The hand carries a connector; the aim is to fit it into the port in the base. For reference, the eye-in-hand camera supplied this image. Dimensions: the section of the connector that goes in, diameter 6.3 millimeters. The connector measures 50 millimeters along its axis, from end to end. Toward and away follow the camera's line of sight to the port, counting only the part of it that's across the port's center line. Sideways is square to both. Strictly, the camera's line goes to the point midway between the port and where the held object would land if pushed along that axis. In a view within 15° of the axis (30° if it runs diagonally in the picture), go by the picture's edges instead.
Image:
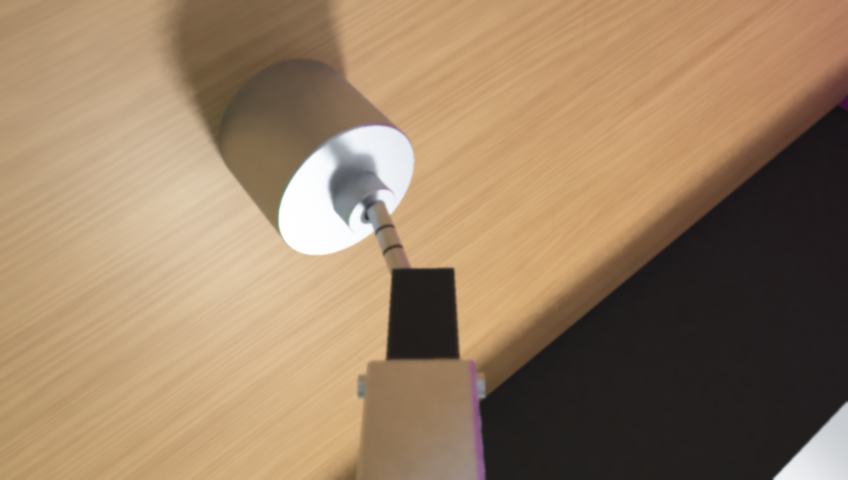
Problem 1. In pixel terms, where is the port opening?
[372, 212]
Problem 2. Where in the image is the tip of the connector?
[375, 208]
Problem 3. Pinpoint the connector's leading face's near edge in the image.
[373, 204]
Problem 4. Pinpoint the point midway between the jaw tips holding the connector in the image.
[424, 304]
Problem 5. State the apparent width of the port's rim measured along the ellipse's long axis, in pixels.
21 px
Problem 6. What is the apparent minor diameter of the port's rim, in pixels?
12 px
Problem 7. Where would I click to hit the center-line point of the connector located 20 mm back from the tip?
[396, 260]
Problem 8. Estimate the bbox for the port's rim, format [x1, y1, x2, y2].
[364, 203, 381, 220]
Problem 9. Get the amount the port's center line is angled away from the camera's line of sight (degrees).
56.0°
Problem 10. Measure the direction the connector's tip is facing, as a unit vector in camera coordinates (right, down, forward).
[-0.34, -0.80, 0.49]
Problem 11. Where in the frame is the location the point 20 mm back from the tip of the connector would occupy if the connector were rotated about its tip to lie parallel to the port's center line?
[415, 250]
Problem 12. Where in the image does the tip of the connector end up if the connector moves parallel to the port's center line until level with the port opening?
[372, 204]
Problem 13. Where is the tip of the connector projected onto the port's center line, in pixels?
[376, 215]
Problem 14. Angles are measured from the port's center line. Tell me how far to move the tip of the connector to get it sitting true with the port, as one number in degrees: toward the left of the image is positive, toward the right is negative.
17.5°
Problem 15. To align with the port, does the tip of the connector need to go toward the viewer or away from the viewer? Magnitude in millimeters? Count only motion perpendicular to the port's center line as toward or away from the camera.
Away, 3.3 mm
